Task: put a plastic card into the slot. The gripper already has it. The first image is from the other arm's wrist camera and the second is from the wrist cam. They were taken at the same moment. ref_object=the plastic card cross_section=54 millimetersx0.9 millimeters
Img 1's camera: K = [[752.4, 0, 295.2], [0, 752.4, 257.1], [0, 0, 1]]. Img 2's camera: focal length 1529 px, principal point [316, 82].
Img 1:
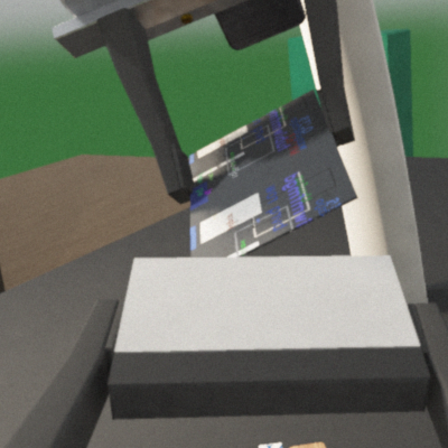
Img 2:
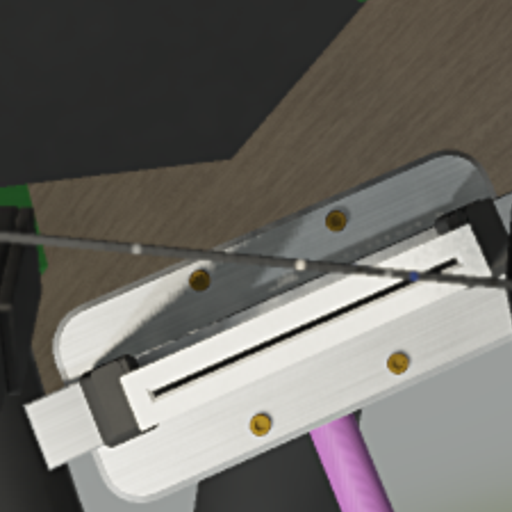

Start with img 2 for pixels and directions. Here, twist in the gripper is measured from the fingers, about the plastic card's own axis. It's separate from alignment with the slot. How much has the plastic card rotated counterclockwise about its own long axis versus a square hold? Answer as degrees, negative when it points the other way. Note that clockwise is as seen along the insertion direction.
-6
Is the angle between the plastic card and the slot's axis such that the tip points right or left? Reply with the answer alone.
right
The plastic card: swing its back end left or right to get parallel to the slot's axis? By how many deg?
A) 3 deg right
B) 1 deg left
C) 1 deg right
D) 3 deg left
A
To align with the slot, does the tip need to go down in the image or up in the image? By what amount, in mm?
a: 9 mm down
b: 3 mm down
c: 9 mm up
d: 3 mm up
a
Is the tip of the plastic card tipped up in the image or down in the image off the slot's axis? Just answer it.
up
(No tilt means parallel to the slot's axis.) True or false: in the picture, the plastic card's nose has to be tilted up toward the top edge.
False
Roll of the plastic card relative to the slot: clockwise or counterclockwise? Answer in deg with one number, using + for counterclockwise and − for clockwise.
-29
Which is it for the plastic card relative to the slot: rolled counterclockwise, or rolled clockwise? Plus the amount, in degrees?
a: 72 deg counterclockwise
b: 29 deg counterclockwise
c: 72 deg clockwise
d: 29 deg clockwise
d
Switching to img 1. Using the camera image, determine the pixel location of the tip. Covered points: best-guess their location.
[273, 240]
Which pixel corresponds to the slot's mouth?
[263, 272]
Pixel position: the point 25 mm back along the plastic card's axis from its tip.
[265, 199]
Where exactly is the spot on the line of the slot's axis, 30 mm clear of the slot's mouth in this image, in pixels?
[260, 214]
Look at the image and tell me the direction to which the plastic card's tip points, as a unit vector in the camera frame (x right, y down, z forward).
[0.12, 0.54, -0.83]
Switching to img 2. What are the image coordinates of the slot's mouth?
[306, 326]
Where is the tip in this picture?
[303, 262]
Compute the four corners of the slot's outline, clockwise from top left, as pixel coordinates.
[157, 388], [450, 258], [454, 265], [160, 395]
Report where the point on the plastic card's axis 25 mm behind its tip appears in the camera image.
[289, 261]
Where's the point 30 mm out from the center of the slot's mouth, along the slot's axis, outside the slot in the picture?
[302, 327]
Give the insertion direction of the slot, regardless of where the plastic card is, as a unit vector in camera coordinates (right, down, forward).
[0.01, 0.15, 0.99]
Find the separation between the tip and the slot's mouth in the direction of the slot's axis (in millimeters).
30
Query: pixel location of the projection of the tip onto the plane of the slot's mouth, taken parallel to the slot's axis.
[307, 269]
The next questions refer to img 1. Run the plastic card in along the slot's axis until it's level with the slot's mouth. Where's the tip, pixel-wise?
[278, 300]
